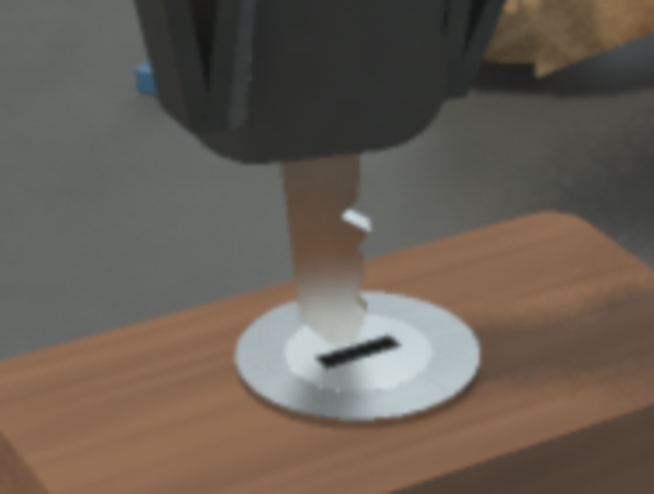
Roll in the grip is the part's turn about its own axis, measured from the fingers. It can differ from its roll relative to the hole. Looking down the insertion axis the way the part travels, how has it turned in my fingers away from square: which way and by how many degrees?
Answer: Clockwise, 27 degrees
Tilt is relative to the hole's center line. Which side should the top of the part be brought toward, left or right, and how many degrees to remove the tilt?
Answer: Right, 6°
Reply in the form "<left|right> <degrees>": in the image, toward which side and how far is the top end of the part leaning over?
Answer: left 6
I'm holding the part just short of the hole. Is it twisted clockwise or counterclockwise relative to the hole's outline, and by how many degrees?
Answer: Clockwise, 27 degrees.
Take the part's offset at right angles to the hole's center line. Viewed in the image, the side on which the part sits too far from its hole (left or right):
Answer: Left
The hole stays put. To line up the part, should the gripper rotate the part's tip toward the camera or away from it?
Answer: Rotate the tip 3° toward the camera.
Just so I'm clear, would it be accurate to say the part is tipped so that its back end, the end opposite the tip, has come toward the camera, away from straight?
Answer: Yes
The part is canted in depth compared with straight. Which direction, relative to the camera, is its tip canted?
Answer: Away from the camera
